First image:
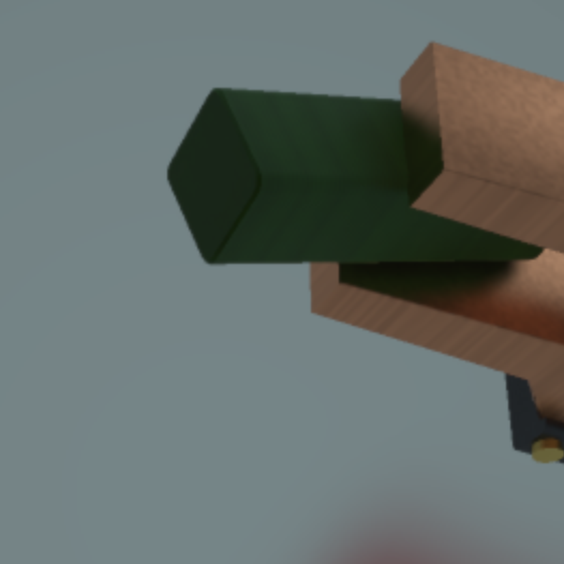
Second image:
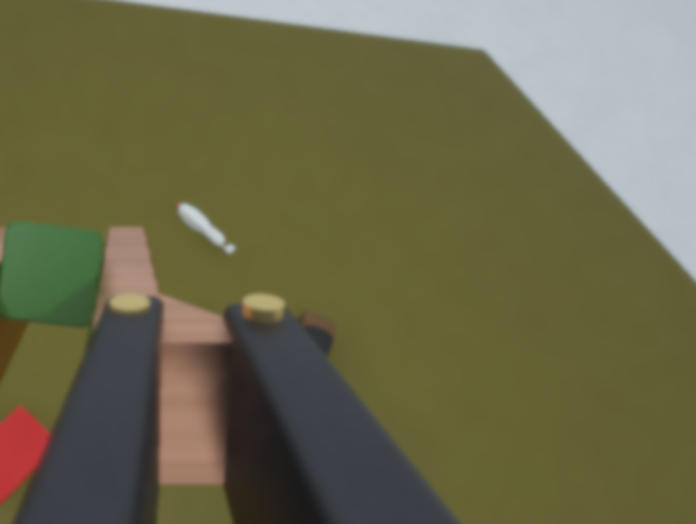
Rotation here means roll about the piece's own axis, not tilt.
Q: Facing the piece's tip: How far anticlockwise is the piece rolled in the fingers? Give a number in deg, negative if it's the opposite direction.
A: 6.7
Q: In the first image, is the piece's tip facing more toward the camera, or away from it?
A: toward
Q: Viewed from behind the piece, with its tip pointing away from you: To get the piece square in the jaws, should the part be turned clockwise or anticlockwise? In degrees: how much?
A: 6.7 degrees anticlockwise
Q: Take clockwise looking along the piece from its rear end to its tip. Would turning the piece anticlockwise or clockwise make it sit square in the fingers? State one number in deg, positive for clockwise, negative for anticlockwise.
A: -6.7
